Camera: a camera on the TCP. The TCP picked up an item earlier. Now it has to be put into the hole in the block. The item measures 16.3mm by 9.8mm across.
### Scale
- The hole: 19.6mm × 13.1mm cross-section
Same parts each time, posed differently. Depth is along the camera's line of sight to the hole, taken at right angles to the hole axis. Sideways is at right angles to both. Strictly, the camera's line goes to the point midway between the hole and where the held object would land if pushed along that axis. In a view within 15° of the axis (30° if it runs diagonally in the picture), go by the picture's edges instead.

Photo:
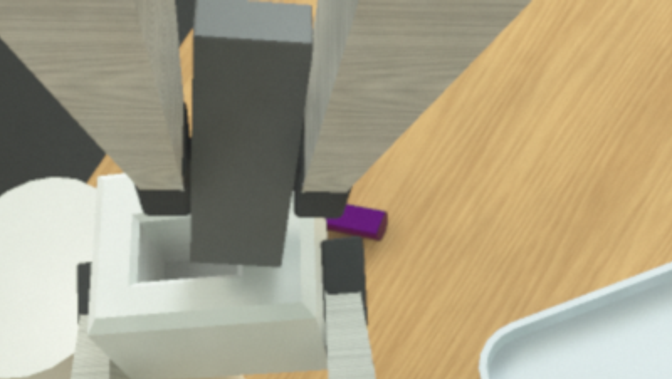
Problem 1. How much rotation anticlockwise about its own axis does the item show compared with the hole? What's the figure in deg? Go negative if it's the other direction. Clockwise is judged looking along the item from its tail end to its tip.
0
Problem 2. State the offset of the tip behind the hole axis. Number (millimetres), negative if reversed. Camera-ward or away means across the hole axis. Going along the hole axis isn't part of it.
-7
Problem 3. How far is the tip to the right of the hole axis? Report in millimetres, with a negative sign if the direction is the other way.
8
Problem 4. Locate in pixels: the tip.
(236, 246)
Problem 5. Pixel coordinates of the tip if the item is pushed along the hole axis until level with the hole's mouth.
(240, 254)
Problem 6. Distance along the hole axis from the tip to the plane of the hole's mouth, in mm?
3 mm

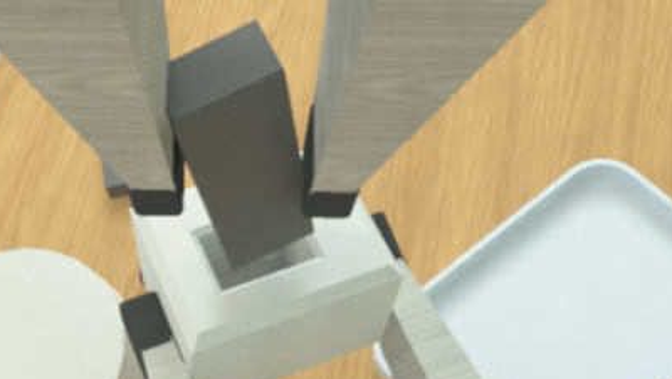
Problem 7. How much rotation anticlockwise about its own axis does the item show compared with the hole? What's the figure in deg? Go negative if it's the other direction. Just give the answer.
0
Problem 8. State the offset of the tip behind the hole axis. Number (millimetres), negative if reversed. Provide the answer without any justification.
-2
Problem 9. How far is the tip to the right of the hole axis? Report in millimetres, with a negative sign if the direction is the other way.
1
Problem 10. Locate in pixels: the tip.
(263, 231)
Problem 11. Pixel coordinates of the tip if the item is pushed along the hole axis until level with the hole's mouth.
(262, 251)
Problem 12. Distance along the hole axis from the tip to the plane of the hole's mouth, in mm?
7 mm

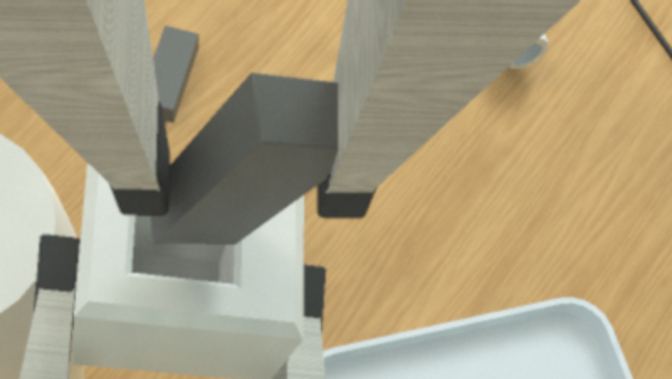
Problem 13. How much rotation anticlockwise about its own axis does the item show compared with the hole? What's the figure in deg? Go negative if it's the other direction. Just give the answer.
12
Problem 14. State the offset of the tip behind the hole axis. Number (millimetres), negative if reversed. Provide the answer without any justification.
2
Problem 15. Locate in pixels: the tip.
(191, 218)
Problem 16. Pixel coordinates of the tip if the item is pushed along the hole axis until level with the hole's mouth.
(186, 236)
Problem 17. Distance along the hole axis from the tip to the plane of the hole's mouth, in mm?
7 mm

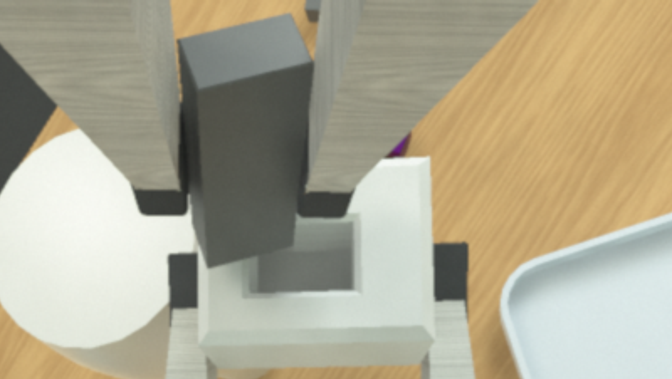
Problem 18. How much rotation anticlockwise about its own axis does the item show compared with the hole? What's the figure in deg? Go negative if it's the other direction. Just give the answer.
18
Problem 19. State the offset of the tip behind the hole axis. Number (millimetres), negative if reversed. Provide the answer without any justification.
5
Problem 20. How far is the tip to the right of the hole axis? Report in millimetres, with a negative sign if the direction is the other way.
-10
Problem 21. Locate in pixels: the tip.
(242, 236)
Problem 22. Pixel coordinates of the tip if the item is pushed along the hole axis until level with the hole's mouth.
(244, 241)
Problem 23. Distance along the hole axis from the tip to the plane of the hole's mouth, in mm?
3 mm

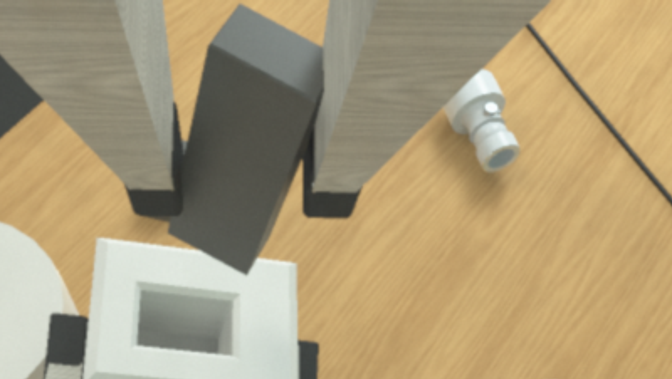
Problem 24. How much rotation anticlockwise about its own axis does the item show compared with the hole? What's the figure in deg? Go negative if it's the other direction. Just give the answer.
-25
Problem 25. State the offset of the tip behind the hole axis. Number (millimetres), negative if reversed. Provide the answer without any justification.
6
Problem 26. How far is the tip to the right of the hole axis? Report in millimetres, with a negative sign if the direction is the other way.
1
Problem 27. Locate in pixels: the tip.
(218, 236)
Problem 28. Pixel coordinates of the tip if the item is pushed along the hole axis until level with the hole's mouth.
(199, 298)
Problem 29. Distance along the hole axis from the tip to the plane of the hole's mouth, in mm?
22 mm

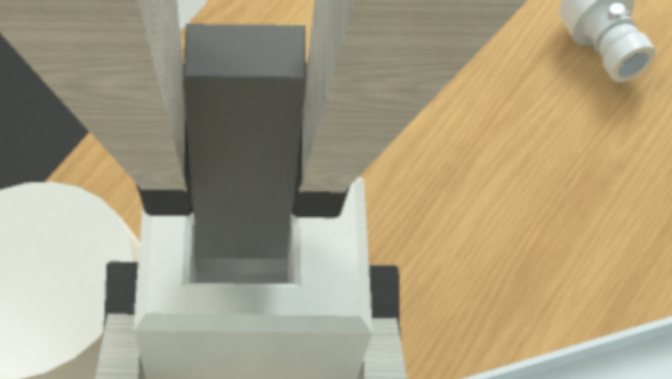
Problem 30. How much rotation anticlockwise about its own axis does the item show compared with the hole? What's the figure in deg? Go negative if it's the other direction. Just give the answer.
0
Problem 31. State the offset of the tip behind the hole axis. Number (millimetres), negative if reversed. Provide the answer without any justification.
0
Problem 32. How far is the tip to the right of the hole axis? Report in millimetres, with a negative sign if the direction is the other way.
0
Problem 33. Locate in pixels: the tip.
(242, 236)
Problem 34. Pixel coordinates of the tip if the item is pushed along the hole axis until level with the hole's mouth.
(242, 250)
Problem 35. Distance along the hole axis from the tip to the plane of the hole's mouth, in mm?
4 mm

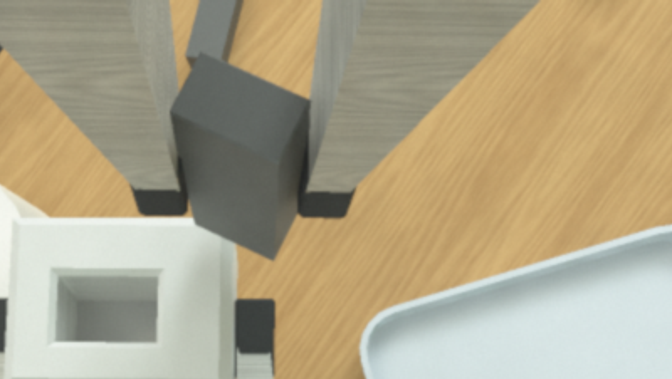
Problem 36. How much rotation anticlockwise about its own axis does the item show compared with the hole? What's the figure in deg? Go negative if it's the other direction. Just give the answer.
-26
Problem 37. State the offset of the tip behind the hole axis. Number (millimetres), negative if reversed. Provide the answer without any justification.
6
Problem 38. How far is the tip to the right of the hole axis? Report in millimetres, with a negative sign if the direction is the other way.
30
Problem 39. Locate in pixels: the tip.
(245, 220)
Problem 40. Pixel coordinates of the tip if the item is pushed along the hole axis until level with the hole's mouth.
(246, 231)
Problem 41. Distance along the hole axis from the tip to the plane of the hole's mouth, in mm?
6 mm

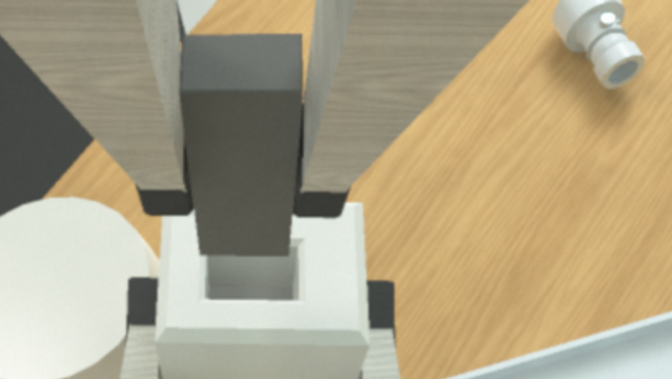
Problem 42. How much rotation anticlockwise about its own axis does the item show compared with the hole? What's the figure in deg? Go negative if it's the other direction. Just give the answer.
0
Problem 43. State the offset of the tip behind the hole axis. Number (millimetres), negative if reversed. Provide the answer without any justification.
-4
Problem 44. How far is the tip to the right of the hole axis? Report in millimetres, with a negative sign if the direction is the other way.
-2
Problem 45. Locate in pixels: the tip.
(244, 233)
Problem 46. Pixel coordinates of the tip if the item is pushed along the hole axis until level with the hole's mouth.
(243, 287)
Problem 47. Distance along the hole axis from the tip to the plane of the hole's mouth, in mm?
20 mm
